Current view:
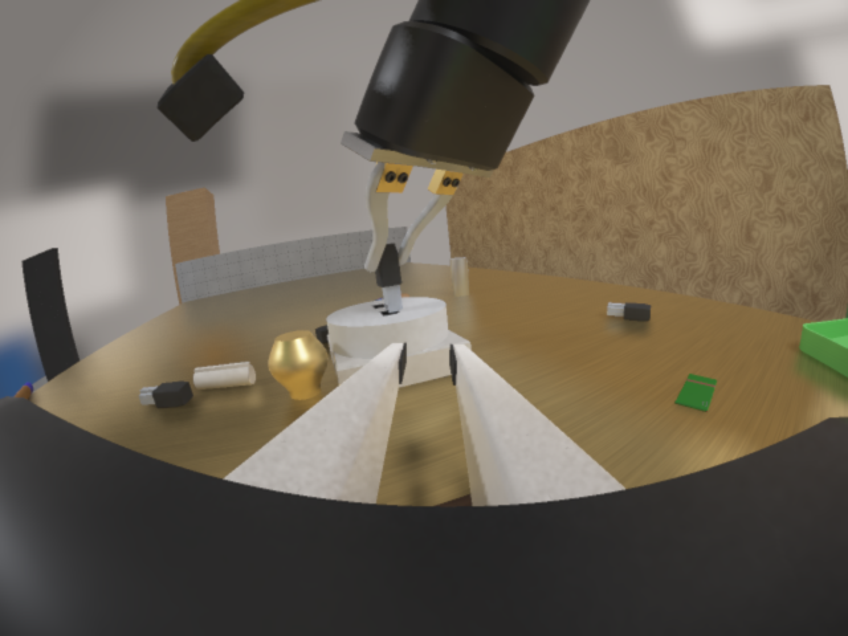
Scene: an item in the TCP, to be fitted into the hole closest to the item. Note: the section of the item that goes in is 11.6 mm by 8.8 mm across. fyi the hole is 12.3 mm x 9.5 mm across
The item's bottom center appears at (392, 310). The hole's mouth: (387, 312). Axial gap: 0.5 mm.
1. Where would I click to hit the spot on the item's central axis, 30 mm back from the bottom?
(385, 259)
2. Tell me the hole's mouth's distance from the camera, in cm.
19.2 cm
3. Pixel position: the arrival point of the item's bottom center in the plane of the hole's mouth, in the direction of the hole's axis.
(393, 311)
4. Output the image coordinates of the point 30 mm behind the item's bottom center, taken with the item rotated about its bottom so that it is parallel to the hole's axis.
(386, 259)
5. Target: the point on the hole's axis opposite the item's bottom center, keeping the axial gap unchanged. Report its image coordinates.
(387, 312)
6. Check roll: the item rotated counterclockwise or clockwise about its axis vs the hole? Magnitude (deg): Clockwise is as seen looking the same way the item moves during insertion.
Unclear from this view: somewhere between 11° clockwise and 21° counterclockwise. I'd look again from closer, or from another side.
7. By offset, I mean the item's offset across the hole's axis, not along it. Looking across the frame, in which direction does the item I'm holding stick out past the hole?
To the right.
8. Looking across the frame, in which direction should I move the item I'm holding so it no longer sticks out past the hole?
To the left.
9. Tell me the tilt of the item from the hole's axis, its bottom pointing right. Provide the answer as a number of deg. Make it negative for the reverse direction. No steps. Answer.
1
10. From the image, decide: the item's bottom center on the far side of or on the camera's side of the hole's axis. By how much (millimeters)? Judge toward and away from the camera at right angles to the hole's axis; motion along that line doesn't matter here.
Can't tell exactly from this view: probably between 7.0 mm to the camera's side and 9.0 mm to the far side. I'd look again from closer, or from another side.
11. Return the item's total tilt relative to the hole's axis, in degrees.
3°
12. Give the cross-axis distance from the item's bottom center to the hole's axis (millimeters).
4.2 mm
